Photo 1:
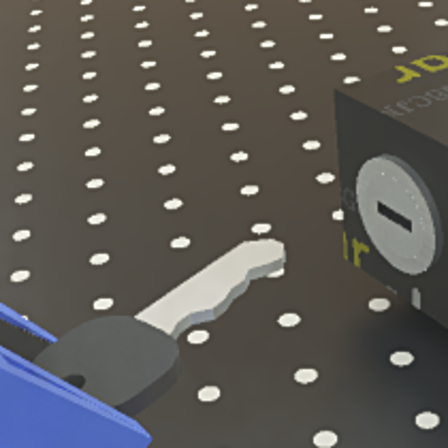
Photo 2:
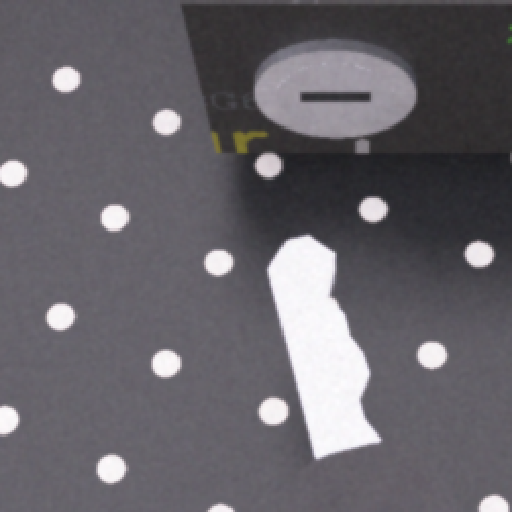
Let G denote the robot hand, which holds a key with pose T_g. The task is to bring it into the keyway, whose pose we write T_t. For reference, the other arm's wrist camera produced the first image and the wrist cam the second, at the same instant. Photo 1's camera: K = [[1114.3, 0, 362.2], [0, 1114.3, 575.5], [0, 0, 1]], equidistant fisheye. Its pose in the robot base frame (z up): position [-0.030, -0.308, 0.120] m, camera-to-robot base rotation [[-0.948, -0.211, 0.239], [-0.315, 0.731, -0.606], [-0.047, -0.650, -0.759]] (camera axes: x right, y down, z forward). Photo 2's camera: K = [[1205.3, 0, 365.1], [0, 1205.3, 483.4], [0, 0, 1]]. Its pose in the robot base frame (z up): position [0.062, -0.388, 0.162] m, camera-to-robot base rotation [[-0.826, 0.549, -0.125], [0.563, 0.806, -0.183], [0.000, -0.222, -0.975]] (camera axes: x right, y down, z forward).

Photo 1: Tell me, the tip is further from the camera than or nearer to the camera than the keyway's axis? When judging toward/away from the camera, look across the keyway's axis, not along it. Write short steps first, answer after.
Photo 1: tip at [277, 247], keyway at [394, 216]
Photo 2: tip at [298, 241], keyway at [335, 96]
Let g be the gap along the axis, d the offset away from photo 1's camera, and s the offset downward in photo 1
s ≈ -3.0 mm
In photo 1 it looks 18.6 mm out along the axis: 0.85 g + 0.52 d = 18.6
In photo 2 it looks -4.4 mm across the axis (right is positive): -0.79 d + 0.62 s = -4.4
Solving: g = 19.9 mm, d = 3.2 mm
Answer: further
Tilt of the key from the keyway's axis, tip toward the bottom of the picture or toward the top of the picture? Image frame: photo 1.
up
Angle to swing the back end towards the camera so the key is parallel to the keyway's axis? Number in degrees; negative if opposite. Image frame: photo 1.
-12
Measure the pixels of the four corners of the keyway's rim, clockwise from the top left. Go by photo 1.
[377, 200], [411, 221], [412, 233], [377, 212]
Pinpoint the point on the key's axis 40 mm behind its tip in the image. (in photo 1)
[87, 381]
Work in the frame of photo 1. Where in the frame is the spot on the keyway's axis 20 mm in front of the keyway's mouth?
[293, 260]
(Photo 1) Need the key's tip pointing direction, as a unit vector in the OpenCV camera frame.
[0.62, -0.62, 0.49]
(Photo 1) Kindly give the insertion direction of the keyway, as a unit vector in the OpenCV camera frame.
[0.79, -0.49, 0.37]
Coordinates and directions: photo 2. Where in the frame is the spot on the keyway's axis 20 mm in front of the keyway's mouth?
[334, 244]
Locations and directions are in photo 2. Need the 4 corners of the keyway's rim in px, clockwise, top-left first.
[299, 91], [371, 91], [371, 101], [300, 101]
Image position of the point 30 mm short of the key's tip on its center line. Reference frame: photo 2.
[359, 474]
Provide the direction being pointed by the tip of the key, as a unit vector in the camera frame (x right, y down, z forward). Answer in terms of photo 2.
[-0.25, -0.94, 0.21]
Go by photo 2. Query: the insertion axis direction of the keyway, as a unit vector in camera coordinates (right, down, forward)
[0.00, -0.98, 0.22]
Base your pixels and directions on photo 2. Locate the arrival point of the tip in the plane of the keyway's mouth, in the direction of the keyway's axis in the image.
[300, 95]
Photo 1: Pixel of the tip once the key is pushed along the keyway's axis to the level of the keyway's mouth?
[377, 204]
